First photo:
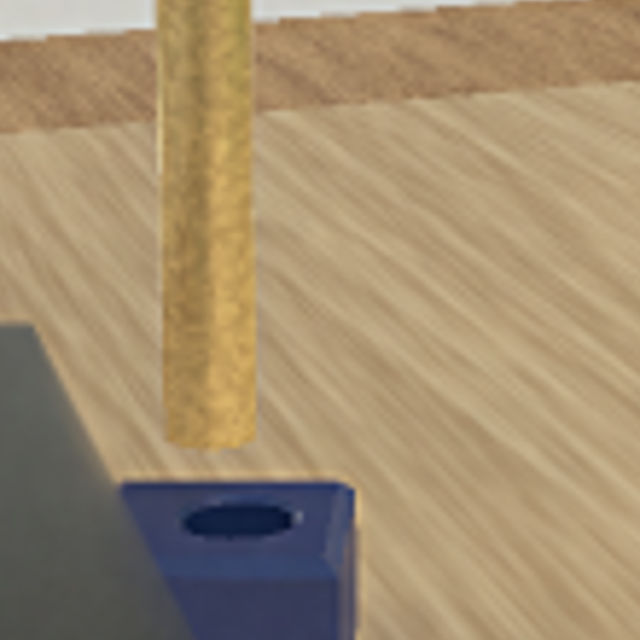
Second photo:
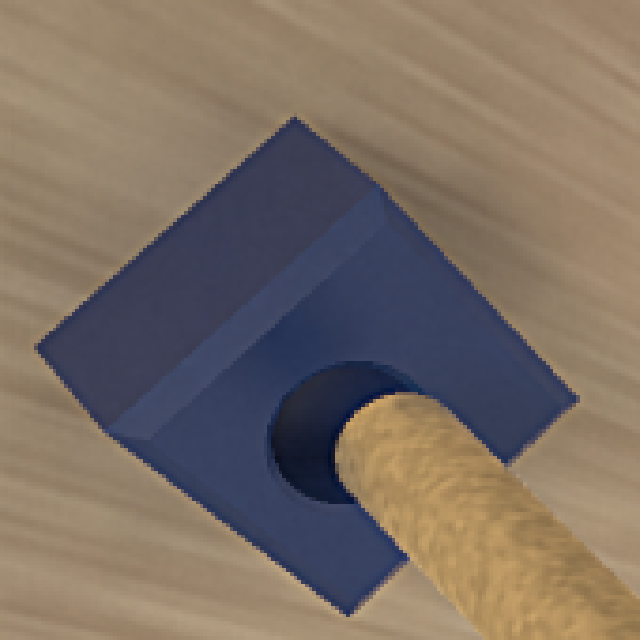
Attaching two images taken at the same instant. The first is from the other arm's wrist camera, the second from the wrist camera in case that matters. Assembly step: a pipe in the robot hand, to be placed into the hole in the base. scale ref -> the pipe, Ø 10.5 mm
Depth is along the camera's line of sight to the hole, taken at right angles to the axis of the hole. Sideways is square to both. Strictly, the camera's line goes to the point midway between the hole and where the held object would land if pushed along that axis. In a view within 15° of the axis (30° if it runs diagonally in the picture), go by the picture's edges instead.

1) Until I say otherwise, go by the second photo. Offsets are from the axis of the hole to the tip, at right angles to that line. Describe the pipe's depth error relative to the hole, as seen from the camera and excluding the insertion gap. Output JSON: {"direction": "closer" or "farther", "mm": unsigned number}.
{"direction": "closer", "mm": 3.9}
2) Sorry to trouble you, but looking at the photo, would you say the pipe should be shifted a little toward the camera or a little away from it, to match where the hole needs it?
away
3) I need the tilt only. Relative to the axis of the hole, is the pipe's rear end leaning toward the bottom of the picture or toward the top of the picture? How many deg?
down, 1°
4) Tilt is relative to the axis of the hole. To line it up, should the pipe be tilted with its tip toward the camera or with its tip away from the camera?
Tilt it 2° with its tip away from the camera.
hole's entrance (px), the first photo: (238, 516)
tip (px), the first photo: (211, 436)
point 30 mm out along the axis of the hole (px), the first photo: (228, 267)
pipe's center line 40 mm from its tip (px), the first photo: (204, 82)
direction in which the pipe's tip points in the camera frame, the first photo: [0.01, 0.93, 0.37]
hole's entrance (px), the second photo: (353, 440)
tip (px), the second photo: (399, 450)
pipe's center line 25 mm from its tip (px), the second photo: (543, 600)
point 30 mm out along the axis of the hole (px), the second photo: (511, 599)
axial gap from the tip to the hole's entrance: 11.3 mm
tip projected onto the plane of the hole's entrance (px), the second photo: (343, 395)
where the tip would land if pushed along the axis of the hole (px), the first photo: (214, 527)
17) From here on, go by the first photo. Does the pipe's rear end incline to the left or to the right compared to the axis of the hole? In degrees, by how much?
right, 1°
